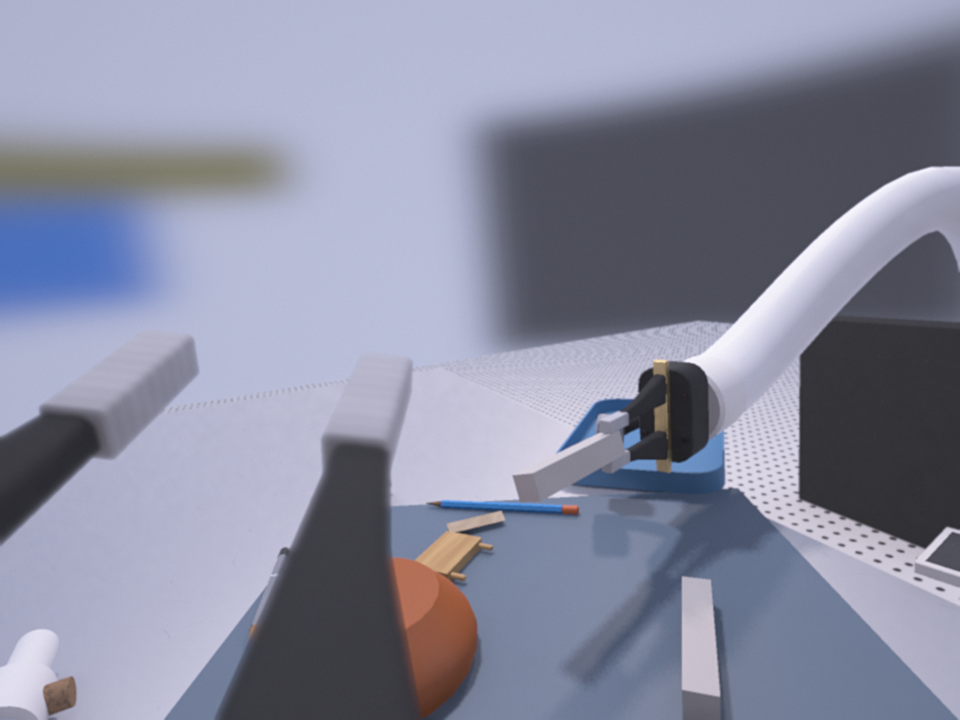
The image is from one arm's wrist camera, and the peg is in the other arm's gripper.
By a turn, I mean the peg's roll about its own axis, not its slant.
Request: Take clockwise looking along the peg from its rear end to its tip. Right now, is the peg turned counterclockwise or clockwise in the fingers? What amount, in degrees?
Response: 17 degrees clockwise
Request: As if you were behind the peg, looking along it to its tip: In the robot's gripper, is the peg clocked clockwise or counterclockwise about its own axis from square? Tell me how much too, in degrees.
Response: 17 degrees clockwise
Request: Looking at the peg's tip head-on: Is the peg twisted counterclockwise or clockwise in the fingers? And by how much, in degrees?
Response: 17 degrees counterclockwise
